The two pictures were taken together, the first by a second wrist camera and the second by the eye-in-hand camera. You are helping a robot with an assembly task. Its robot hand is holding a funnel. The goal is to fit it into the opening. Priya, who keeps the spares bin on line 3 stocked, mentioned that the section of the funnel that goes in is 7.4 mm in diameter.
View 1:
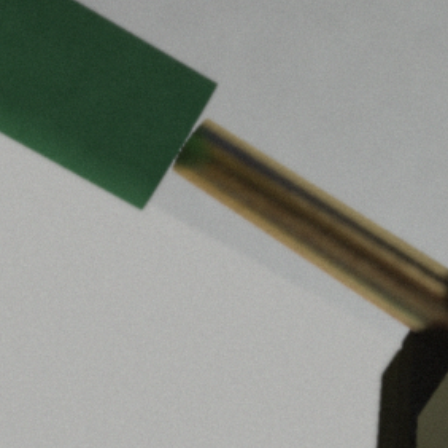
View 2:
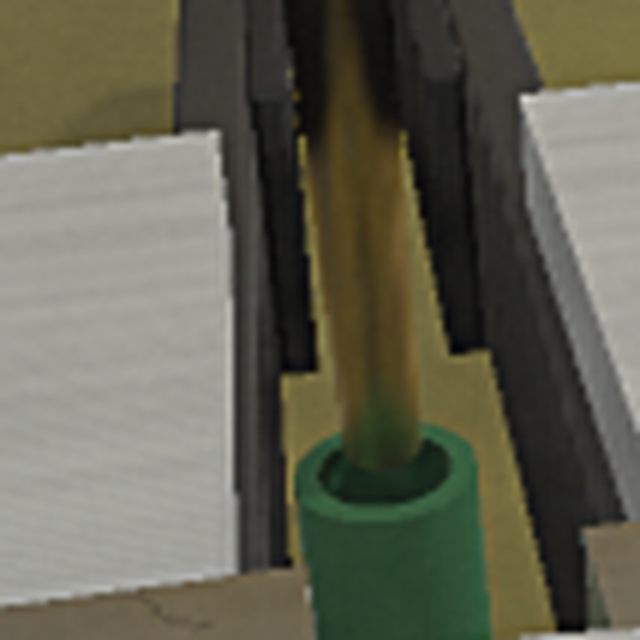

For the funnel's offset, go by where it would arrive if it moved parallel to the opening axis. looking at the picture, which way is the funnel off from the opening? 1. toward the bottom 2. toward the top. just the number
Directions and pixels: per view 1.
2
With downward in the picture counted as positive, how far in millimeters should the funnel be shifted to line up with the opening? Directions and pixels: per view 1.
+0.7 mm
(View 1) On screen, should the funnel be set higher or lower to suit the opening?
lower
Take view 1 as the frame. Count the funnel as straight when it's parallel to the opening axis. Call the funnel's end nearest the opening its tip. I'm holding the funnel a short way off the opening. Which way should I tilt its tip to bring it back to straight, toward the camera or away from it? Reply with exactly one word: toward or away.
toward
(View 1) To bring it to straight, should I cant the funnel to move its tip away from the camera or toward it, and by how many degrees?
Tip toward the camera, 11°
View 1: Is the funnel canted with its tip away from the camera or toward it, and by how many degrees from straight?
Tip away from the camera, 11°
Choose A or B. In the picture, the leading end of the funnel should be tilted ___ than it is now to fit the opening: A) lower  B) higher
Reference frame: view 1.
A
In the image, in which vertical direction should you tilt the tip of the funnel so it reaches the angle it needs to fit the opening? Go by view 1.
Down
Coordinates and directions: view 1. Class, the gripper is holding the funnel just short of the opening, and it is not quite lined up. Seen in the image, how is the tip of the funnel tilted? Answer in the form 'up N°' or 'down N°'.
up 3°
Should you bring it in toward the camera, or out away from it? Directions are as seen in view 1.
In toward the camera
